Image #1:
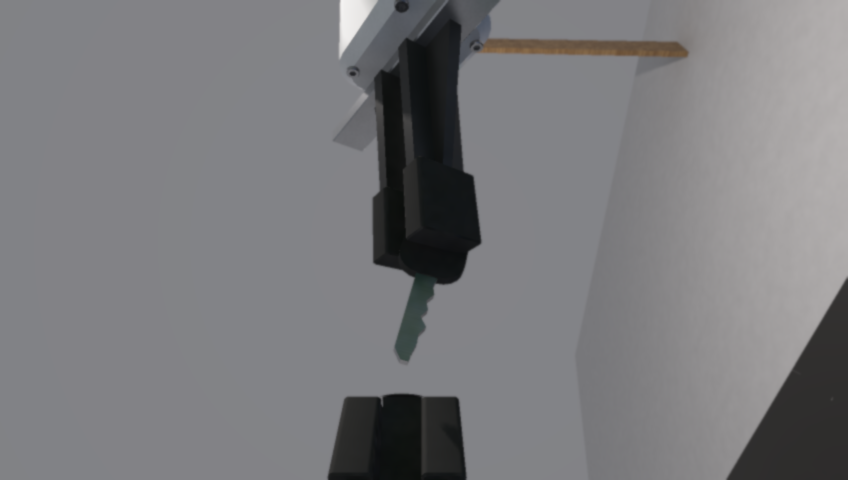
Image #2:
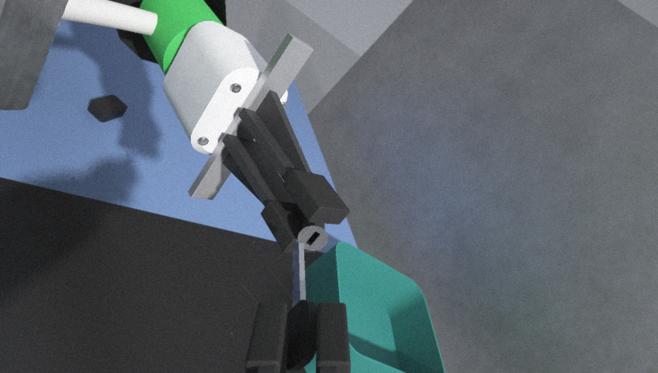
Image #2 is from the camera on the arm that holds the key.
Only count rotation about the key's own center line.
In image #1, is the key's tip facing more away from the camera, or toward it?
Toward

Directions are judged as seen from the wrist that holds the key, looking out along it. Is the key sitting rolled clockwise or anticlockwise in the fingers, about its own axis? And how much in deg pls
28 deg clockwise

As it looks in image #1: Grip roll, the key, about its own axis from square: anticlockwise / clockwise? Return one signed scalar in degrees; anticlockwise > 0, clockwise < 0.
28
